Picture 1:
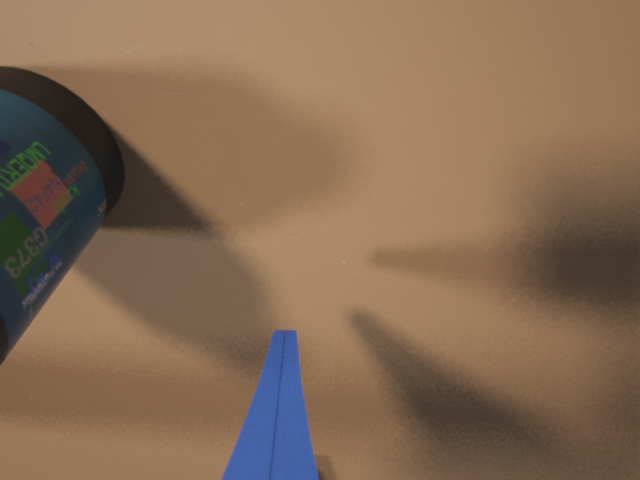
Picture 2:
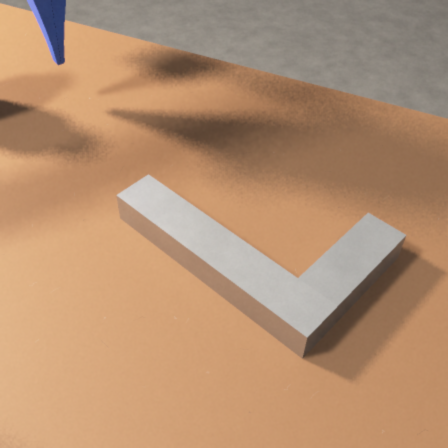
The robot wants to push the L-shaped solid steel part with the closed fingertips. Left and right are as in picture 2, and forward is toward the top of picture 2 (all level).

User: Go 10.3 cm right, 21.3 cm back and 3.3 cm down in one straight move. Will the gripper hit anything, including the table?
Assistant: Yes.
